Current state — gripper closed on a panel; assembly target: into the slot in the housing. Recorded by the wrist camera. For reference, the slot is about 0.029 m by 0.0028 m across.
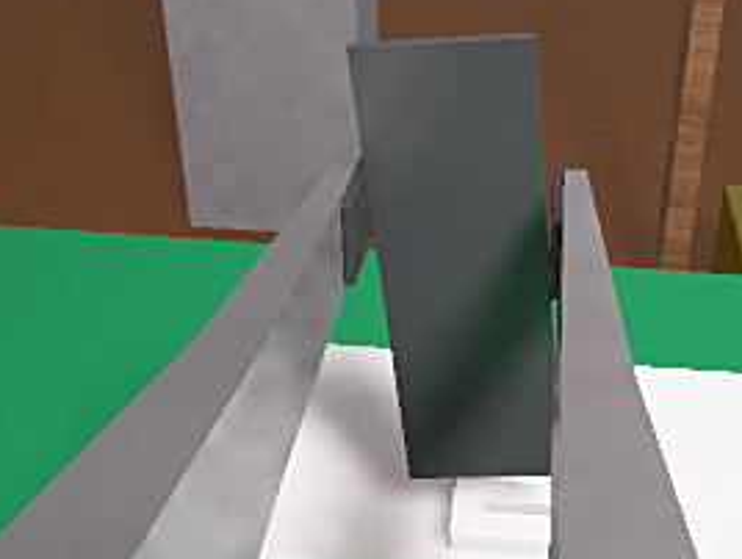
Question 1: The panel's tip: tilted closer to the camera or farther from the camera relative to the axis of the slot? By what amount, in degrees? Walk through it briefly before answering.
Tip at [485, 474]
50 mm back along its center line: [461, 238]
If it were straight, that would be at [493, 241]
The difference has a component of 3.5 px farther from the camera
At about 3.16 px/mm, that's 3.5 / 3.16 = 1.1 mm
Its tail end leans asin(1.1 / 50) = 1° that way, so its tip points closer to the camera
Answer: 1 deg closer
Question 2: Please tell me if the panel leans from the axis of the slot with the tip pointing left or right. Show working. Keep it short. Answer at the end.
Tip at [485, 474]
50 mm back along its center line: [461, 238]
If it were straight, that would be at [493, 241]
The difference has a component of 33.2 px left
At about 6.15 px/mm, that's 33.2 / 6.15 = 5.4 mm
Its tail end leans asin(5.4 / 50) = 6° that way, so its tip points right
Answer: right
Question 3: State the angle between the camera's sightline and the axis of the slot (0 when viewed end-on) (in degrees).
45
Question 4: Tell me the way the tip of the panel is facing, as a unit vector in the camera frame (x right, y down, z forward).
[0.08, 0.90, 0.43]
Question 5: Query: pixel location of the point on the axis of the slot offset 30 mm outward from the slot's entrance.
[569, 383]
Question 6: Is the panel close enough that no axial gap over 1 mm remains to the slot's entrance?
no
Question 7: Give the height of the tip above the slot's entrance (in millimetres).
7.3
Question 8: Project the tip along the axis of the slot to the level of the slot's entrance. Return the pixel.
[484, 503]
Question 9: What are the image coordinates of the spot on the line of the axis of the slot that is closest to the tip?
[561, 481]
